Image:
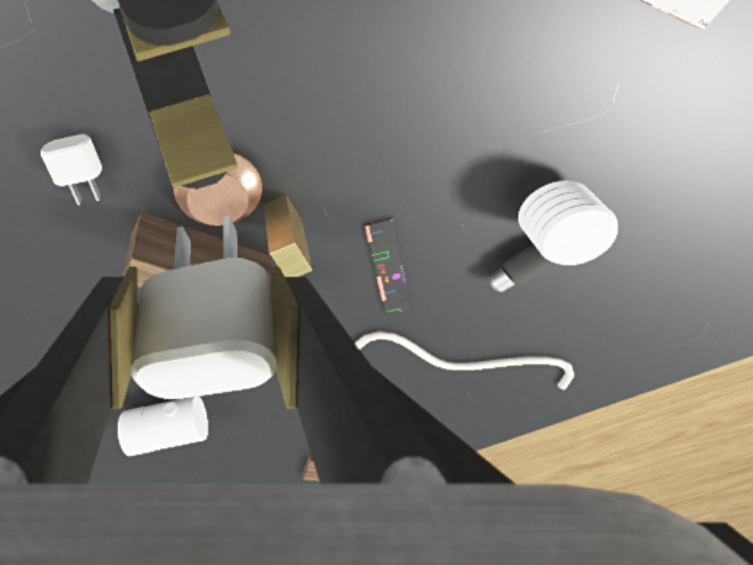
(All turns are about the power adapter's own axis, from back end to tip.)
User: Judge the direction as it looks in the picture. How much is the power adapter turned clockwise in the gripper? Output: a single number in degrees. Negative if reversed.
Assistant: -20

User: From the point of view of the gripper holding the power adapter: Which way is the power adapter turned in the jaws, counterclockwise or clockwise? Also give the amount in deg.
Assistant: 20 deg counterclockwise

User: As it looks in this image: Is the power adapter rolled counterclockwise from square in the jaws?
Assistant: yes
